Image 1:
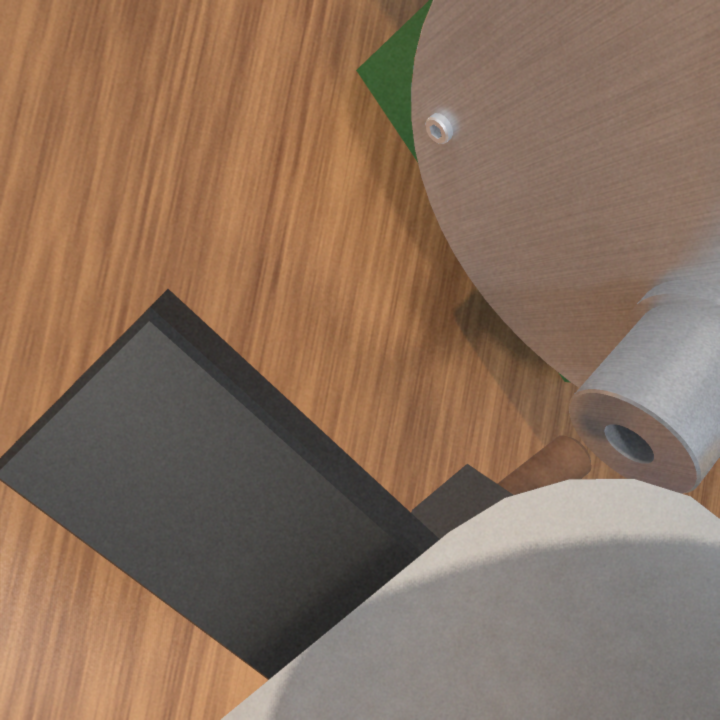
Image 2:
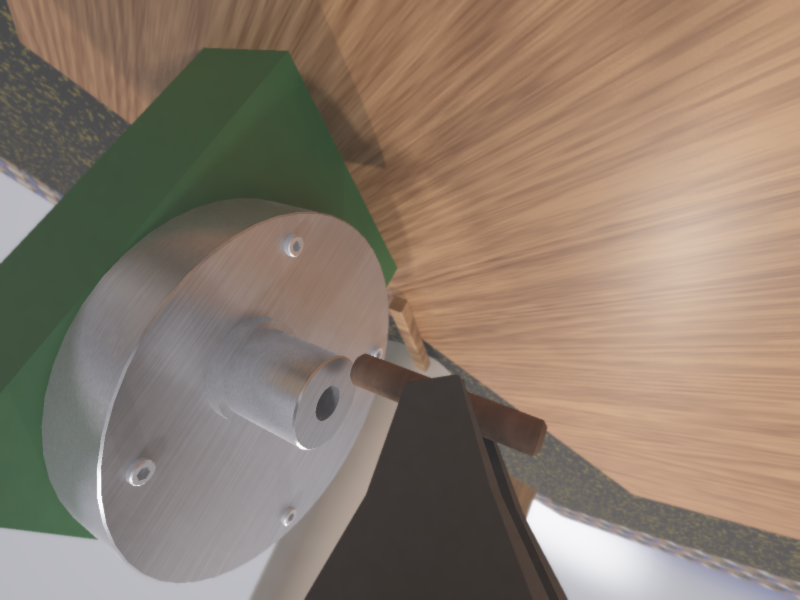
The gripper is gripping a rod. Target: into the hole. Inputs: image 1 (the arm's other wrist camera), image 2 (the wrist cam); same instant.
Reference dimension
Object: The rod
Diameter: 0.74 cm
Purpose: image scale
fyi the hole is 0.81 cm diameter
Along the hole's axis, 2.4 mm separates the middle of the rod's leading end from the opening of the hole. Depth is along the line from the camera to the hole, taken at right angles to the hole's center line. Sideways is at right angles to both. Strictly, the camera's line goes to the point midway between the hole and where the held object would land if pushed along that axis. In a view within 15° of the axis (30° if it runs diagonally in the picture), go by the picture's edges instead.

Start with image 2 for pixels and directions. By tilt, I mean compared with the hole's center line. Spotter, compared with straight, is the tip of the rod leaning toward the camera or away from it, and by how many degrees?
Toward the camera, 10°

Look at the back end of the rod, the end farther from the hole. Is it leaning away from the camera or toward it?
Away

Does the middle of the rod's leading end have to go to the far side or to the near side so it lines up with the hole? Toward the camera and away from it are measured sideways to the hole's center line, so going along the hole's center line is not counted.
Near side

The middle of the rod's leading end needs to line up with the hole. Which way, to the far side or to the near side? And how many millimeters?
1 mm to the near side

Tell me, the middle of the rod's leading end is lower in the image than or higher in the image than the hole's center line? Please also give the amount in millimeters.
9 mm higher

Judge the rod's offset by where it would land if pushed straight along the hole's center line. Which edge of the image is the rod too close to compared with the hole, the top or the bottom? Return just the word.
top
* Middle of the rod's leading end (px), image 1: [577, 451]
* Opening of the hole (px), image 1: [628, 444]
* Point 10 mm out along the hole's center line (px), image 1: [590, 491]
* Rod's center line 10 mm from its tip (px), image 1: [533, 486]
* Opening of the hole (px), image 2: [327, 403]
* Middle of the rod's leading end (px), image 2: [356, 367]
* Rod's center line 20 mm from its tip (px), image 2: [440, 400]
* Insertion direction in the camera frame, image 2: [-0.85, -0.27, 0.46]
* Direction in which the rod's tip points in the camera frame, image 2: [-0.91, -0.30, 0.30]
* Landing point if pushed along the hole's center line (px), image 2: [347, 364]
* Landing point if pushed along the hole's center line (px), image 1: [586, 440]

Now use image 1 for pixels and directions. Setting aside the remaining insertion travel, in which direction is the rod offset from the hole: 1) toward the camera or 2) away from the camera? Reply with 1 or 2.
2

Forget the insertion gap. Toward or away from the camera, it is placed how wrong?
Too far away from the camera

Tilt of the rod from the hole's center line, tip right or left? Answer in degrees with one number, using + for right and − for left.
9

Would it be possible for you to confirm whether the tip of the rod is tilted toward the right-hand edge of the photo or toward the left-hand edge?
It is tilted toward the right-hand edge.
